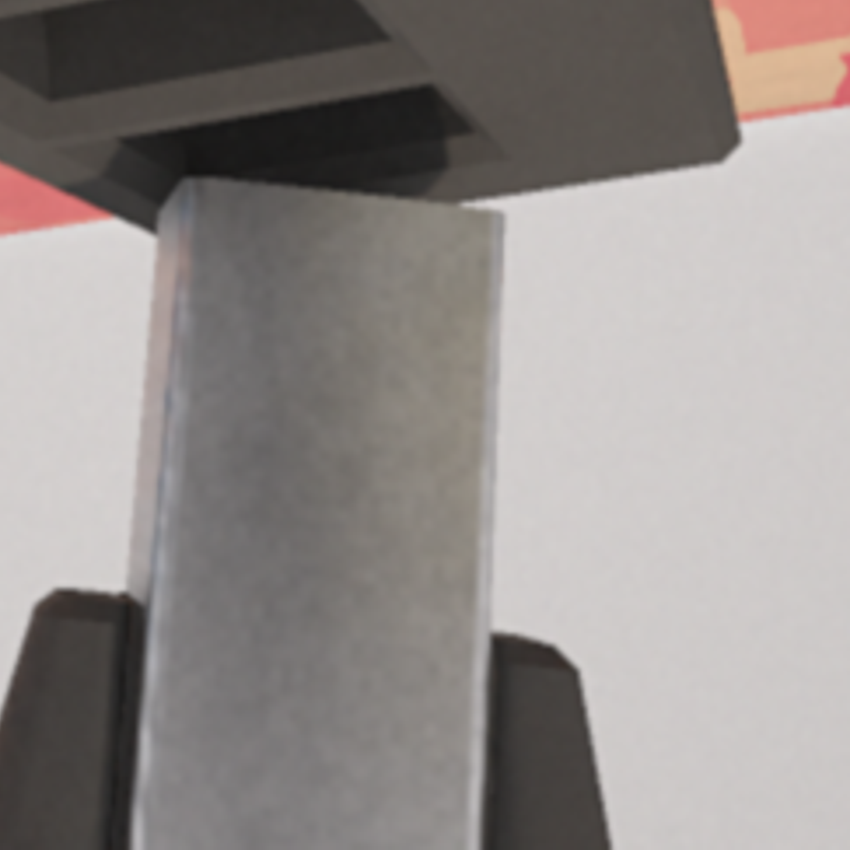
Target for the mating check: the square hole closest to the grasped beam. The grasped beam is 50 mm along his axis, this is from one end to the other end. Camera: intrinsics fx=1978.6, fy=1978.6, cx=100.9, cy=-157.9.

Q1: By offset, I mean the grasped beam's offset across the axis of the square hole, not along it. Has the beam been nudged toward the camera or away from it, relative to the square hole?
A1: Away from it
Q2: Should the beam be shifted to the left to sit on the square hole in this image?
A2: Yes
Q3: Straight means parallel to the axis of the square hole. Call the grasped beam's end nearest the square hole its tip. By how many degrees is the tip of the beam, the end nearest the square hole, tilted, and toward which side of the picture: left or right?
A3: 11° to the right
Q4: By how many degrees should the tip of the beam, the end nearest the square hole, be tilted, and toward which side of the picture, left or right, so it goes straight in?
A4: 11° to the left
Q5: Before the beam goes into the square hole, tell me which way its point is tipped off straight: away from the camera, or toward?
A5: Toward
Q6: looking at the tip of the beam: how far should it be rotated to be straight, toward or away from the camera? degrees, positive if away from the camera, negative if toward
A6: +3°
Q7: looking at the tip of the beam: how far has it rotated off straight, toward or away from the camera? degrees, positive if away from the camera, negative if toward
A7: -3°
